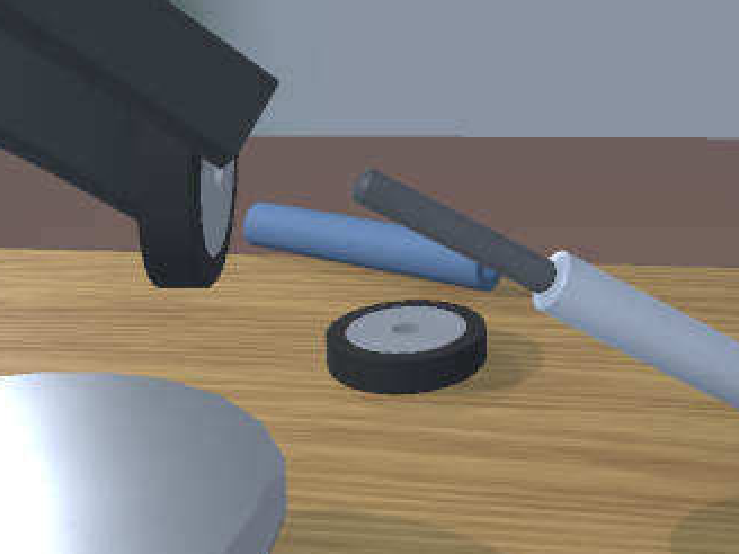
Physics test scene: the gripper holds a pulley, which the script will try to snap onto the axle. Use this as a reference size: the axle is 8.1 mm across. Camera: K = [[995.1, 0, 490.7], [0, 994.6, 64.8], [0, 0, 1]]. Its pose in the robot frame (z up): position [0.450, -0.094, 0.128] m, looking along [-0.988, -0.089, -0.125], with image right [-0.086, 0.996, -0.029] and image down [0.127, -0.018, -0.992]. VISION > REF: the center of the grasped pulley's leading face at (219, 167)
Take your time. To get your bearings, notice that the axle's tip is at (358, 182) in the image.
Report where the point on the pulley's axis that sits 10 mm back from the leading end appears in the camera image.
(169, 166)
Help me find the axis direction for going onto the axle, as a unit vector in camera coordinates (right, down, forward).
[0.84, 0.48, 0.27]
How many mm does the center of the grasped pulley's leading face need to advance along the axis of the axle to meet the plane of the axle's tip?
27.1 mm
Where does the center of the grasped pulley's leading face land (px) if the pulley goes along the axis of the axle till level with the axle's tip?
(334, 224)
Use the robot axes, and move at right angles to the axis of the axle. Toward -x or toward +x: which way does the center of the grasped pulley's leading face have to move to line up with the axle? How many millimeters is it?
1.1 mm -x
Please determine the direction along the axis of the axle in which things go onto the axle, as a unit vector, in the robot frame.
[-0.27, 0.80, -0.53]
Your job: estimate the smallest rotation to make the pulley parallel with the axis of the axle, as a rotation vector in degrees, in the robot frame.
[-28, -4, 8]
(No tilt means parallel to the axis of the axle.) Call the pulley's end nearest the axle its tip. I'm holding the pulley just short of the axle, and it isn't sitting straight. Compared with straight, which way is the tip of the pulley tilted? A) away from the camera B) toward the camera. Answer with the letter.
B
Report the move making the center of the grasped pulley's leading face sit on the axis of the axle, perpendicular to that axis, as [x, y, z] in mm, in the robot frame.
[-1.1, 5.5, 8.9]
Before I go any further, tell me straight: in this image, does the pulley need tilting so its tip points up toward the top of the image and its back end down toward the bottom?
No
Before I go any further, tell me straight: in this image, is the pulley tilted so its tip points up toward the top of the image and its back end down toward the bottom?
Yes
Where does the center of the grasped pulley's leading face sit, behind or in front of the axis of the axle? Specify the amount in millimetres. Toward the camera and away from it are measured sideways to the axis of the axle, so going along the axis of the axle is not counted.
Unclear from this view: probably between 1.0 mm behind and 11.0 mm behind. A closer look or another angle would help.
